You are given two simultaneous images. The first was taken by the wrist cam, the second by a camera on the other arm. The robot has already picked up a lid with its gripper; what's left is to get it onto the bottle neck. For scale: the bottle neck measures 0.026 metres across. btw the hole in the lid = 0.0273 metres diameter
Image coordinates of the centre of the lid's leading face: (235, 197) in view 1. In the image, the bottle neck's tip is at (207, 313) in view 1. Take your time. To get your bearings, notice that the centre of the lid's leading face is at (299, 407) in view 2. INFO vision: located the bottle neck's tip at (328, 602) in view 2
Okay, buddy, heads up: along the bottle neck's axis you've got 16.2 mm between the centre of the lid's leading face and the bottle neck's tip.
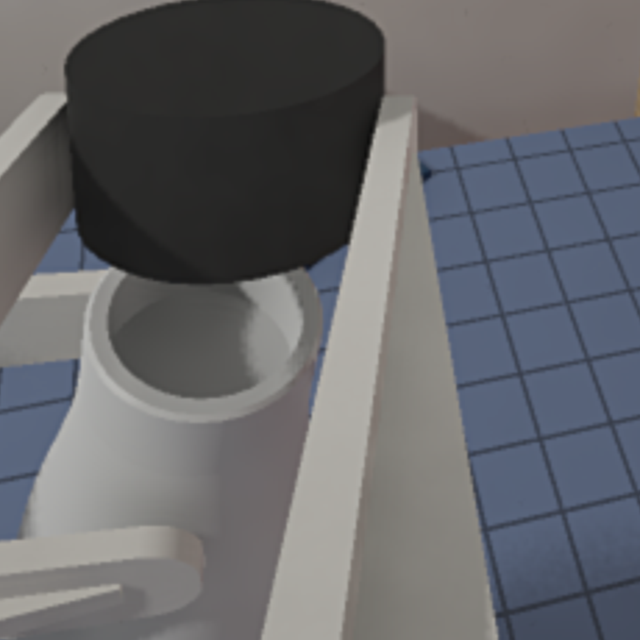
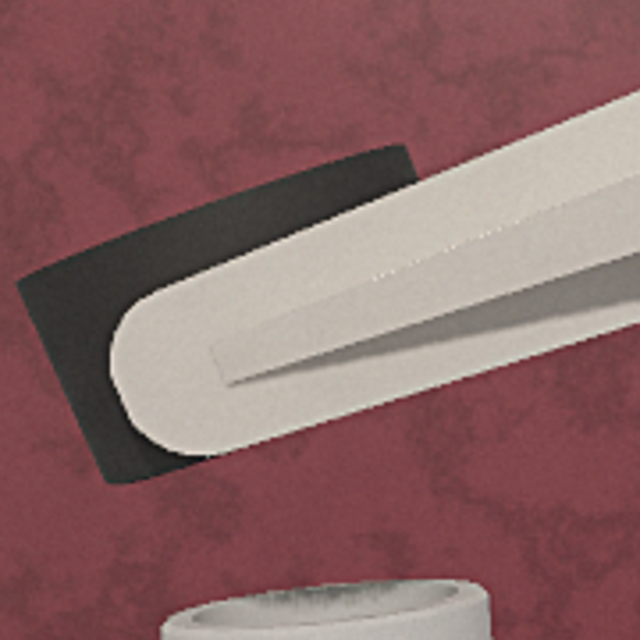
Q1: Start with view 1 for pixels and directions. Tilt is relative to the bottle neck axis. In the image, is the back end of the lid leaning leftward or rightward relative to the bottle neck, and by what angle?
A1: Leftward, 10°
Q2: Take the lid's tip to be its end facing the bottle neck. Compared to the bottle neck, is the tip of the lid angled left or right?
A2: Right.
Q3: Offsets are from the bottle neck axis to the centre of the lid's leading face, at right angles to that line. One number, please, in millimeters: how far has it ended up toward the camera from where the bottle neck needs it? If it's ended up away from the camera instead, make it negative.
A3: -1.5 mm
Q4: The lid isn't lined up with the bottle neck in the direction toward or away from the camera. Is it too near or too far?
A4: Too far
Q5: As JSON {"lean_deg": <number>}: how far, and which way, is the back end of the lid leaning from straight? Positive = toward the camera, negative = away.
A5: {"lean_deg": -16}
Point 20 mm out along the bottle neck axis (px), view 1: (227, 180)
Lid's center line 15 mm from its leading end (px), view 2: (227, 236)
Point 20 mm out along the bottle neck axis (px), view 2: (309, 359)
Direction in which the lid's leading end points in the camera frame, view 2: [0.34, 0.92, 0.17]
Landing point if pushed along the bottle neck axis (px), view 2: (314, 601)
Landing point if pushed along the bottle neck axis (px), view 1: (219, 303)
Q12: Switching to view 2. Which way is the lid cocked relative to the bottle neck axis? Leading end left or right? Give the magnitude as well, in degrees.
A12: Right, 18 deg
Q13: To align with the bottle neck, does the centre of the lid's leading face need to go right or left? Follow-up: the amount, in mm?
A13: Right, 1.1 mm
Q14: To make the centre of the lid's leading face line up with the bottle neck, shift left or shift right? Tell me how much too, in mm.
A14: Right, 1.1 mm
